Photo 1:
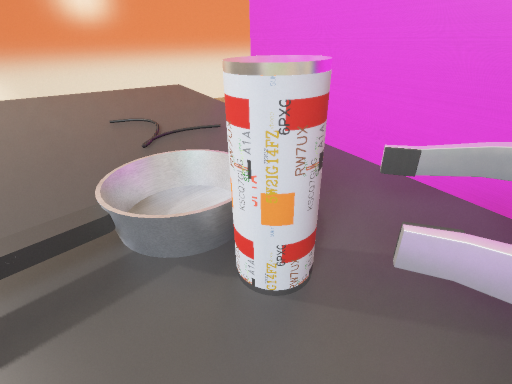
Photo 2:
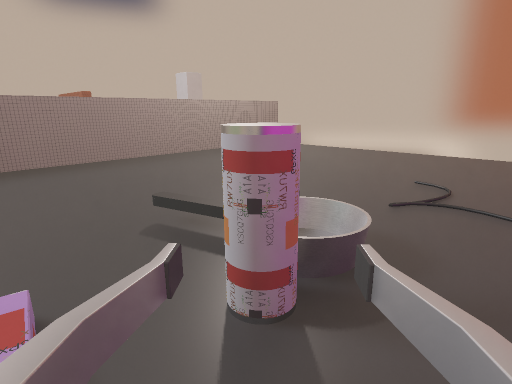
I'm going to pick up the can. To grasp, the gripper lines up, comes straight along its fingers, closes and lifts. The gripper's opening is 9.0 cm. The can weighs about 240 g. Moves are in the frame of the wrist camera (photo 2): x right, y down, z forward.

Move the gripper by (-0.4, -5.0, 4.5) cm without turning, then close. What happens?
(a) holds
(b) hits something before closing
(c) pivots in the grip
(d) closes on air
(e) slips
a

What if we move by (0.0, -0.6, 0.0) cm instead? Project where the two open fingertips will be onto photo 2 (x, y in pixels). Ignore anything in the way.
(182, 248) and (355, 250)

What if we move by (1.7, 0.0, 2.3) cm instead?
(219, 251) and (371, 252)

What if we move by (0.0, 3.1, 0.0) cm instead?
(181, 317) and (354, 320)

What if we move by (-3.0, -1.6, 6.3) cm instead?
(160, 218) and (284, 219)

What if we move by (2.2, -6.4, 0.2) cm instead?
(224, 139) and (396, 138)

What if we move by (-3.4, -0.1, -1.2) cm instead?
(106, 263) and (290, 265)

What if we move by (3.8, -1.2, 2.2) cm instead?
(254, 231) and (408, 232)

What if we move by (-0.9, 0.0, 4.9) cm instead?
(185, 244) and (318, 245)
